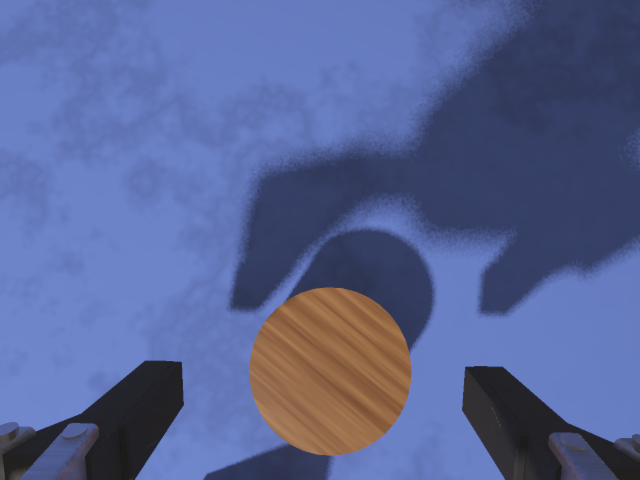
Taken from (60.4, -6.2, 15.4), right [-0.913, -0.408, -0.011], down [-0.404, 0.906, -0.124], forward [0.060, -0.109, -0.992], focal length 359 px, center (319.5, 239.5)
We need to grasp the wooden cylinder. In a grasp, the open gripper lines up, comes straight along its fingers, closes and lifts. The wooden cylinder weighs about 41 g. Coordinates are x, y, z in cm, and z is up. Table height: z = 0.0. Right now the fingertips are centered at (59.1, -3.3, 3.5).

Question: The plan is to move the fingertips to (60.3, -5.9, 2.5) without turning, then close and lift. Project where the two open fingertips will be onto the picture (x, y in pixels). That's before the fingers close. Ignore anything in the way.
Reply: (197, 290) and (448, 294)

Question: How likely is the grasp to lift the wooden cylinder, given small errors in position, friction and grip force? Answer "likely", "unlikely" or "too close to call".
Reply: unlikely

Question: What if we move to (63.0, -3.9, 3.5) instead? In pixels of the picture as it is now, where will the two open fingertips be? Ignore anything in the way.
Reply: (88, 315) and (359, 319)

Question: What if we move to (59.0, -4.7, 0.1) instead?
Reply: (234, 329) and (448, 333)
